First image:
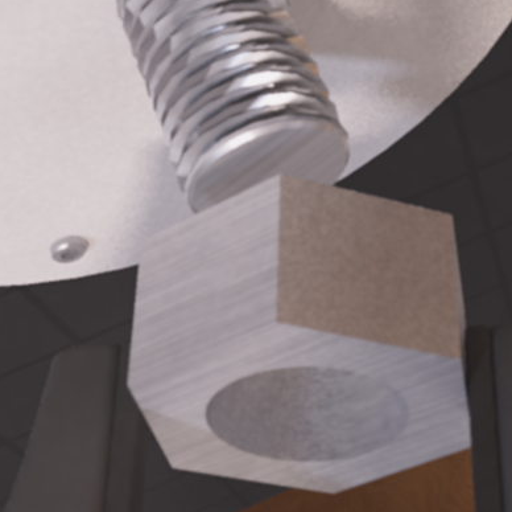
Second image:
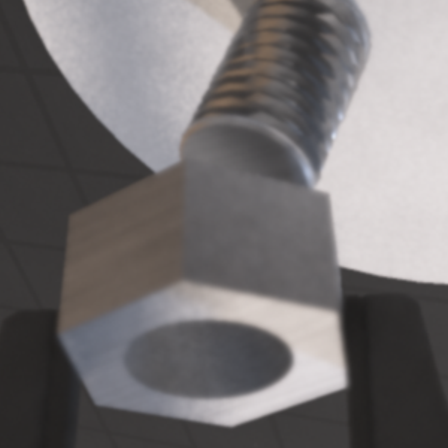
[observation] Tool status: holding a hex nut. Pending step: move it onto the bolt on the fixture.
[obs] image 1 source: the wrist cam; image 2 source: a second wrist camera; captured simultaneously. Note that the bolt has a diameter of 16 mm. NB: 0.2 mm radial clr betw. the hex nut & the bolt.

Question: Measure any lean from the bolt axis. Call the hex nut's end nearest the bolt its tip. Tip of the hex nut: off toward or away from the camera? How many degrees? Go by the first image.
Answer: Away, 7.8°
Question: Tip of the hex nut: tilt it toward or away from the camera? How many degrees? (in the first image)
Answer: Toward, 7.8°
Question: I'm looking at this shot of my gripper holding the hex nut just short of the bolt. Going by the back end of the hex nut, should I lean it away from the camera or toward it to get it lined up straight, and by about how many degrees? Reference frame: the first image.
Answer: Away from the camera, 7.8°
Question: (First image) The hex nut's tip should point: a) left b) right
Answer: a
